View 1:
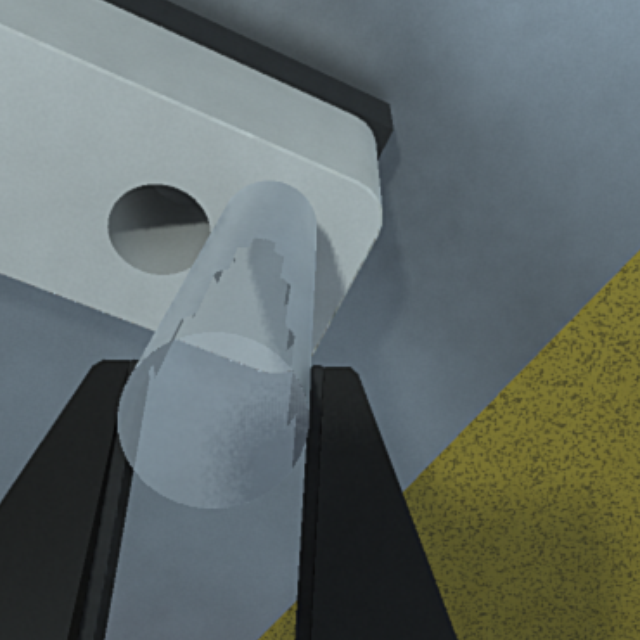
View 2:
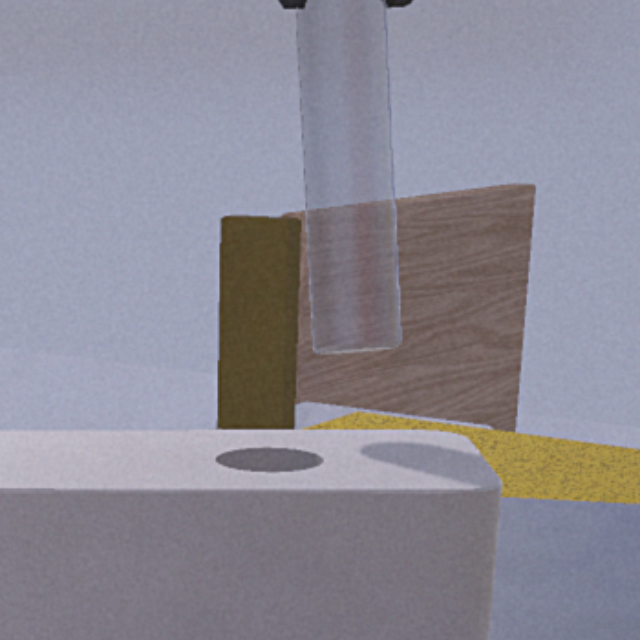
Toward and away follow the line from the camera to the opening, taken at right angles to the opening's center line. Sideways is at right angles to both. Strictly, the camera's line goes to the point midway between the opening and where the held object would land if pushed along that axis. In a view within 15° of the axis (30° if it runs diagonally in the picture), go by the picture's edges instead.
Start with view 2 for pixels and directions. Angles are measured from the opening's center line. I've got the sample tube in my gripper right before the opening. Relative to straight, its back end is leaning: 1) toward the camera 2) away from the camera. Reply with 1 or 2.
2
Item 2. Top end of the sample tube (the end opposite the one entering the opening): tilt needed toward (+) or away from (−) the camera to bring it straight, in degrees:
11.5°
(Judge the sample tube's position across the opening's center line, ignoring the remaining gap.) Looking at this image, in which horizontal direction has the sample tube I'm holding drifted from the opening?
To the right.
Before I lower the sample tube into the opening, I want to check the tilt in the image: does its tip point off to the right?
Yes
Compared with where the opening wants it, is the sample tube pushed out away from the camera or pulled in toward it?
Pushed out
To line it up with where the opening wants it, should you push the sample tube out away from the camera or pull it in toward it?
Pull in
